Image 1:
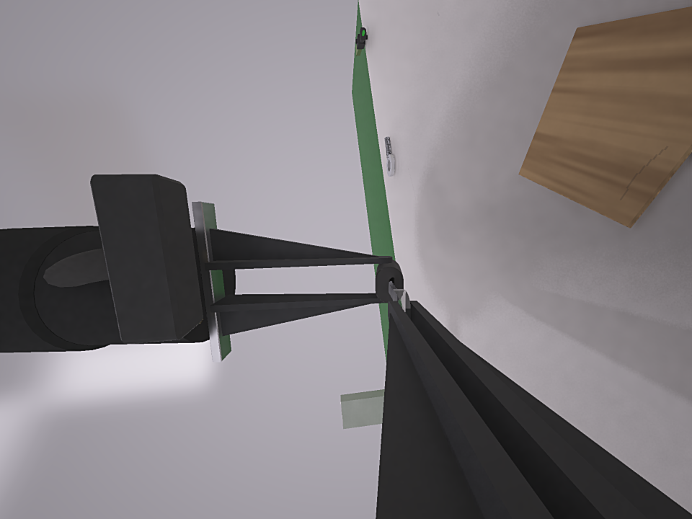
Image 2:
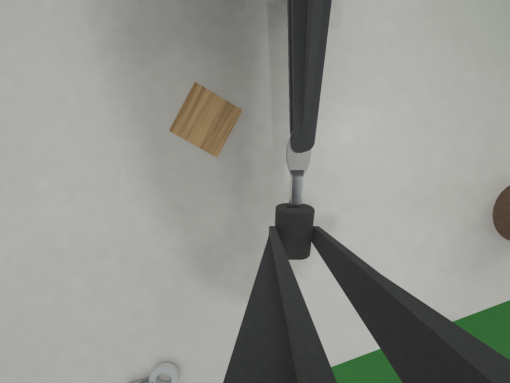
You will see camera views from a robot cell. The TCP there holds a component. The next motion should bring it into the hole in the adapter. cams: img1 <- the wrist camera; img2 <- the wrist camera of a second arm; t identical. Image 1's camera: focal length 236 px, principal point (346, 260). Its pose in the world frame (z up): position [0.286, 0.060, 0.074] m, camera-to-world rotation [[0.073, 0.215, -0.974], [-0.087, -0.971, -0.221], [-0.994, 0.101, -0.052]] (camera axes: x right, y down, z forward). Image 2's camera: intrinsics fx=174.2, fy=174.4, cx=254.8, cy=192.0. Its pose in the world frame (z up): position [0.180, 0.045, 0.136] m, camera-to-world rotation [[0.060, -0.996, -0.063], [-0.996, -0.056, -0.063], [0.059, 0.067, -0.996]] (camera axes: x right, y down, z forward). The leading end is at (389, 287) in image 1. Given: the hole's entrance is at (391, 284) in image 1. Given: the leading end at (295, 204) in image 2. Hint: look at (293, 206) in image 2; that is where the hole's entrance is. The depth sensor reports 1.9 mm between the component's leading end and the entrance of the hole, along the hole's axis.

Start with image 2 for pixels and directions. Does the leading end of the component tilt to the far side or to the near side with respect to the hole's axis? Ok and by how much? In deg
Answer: near side, 8.6°
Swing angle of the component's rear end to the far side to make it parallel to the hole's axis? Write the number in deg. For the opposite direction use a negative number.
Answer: -8.6
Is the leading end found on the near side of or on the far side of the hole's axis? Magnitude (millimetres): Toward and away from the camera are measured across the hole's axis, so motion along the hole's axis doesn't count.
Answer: near side, 1 mm
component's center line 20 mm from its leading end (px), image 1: (397, 299)
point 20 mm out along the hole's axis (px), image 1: (392, 296)
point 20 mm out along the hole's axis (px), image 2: (295, 169)
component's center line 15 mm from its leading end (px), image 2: (297, 175)
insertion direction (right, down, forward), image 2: [0.00, 0.96, 0.29]
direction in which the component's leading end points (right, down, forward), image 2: [-0.01, 0.99, 0.14]
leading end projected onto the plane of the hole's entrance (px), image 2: (295, 207)
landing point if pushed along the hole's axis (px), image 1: (389, 286)
